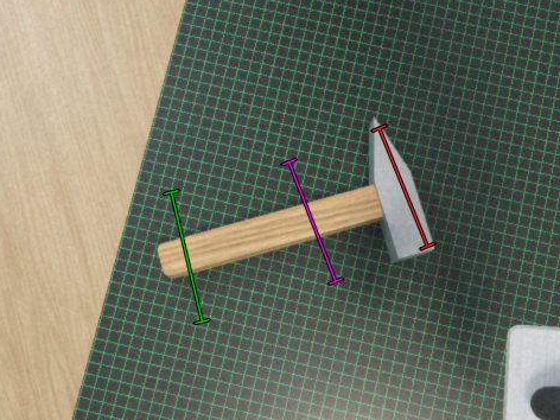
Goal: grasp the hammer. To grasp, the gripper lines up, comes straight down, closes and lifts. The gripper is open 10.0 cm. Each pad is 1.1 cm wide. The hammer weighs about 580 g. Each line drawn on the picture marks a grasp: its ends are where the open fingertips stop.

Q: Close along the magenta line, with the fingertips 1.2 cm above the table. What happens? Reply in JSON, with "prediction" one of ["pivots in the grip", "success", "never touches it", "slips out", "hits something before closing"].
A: {"prediction": "pivots in the grip"}
